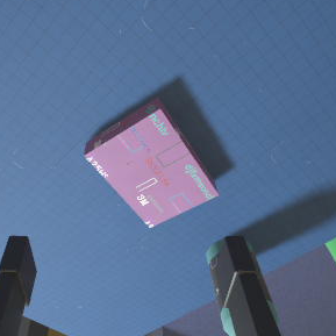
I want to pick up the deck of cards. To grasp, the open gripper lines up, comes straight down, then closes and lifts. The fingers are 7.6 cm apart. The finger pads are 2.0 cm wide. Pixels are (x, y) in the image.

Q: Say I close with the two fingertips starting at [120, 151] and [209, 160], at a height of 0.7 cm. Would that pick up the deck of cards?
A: No
